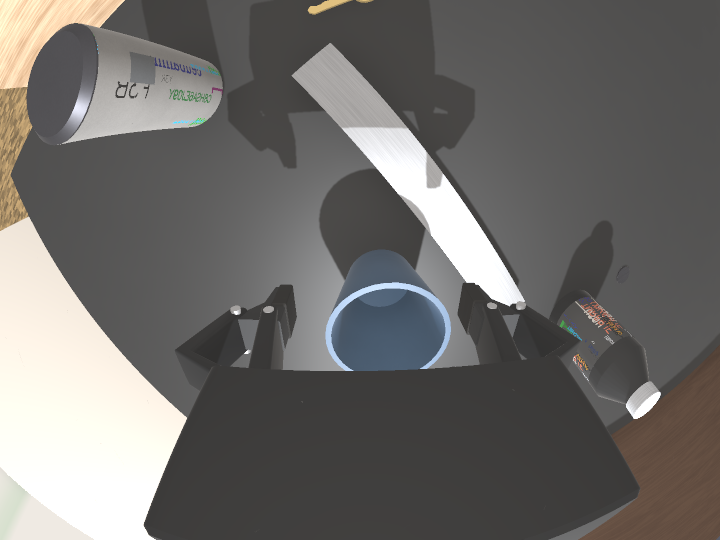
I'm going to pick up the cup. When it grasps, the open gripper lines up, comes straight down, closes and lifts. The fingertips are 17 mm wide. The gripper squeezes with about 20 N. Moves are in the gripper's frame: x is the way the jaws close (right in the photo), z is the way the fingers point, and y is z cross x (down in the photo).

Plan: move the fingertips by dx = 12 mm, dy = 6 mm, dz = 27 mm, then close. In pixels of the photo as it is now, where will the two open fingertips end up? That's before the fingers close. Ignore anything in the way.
[325, 285] and [464, 283]

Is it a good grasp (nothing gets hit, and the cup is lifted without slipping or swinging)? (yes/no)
no
